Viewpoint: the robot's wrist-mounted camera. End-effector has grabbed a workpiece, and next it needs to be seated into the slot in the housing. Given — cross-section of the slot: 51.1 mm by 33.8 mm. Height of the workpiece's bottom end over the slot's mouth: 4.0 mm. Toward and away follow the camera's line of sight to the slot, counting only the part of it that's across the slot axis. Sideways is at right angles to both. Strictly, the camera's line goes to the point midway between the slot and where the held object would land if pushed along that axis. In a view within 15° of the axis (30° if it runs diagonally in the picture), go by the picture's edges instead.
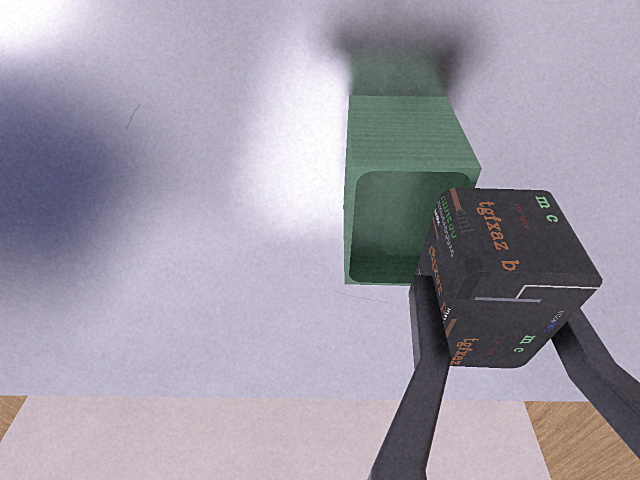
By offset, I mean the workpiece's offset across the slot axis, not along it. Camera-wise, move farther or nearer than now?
Nearer
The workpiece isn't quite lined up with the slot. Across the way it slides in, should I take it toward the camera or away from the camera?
toward
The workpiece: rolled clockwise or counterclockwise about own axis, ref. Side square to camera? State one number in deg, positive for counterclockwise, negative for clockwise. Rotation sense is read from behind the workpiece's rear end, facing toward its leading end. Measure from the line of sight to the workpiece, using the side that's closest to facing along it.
-28
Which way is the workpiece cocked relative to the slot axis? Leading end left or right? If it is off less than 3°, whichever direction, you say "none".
none
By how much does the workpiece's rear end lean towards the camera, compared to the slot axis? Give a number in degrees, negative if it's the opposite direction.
-2
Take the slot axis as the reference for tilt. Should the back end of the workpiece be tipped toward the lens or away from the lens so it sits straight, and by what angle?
Toward the lens, 2°
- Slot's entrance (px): (402,235)
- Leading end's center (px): (472,247)
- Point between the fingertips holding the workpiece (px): (483,287)
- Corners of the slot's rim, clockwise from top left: (357,170), (475,172), (436,284), (348,282)
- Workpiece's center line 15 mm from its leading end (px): (484,284)
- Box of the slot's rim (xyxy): [348, 170, 475, 284]
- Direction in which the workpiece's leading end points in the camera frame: [0.04, -0.73, 0.68]
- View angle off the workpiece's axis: 51°
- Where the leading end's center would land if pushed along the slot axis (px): (469,238)
